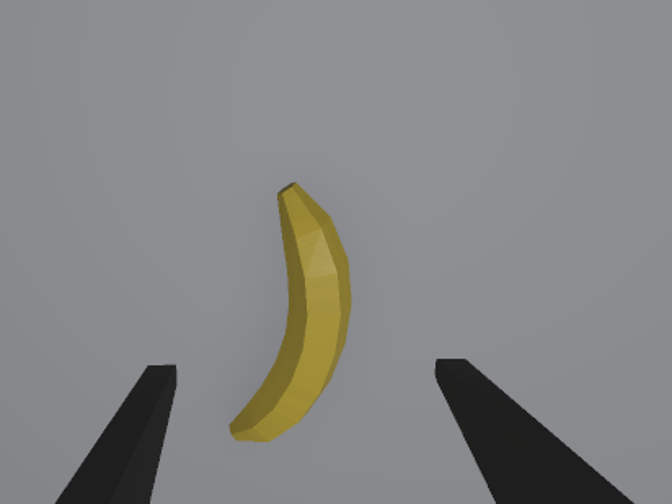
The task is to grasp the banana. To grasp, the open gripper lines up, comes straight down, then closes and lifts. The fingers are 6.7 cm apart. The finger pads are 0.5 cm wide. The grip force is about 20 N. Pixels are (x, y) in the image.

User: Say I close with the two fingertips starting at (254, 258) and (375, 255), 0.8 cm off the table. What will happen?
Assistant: It's held firmly, and lifts cleanly.
